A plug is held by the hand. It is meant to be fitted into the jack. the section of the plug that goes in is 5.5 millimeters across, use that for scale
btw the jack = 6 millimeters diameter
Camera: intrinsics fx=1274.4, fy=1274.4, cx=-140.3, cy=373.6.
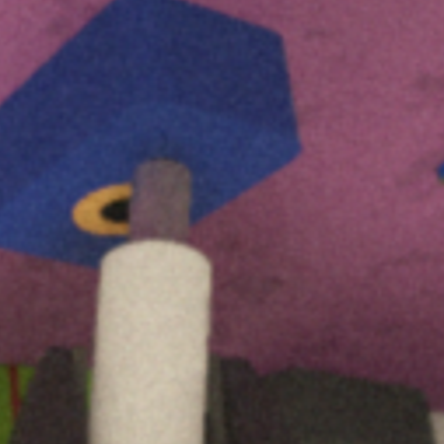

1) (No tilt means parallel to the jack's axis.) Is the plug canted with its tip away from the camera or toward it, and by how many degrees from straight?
Tip away from the camera, 5°

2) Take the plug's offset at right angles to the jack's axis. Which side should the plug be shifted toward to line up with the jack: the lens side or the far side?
the far side

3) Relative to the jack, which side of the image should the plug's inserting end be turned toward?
Left

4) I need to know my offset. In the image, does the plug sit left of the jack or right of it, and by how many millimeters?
Right of it, 3.9 mm

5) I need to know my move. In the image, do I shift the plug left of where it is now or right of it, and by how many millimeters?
Left of it, 3.9 mm
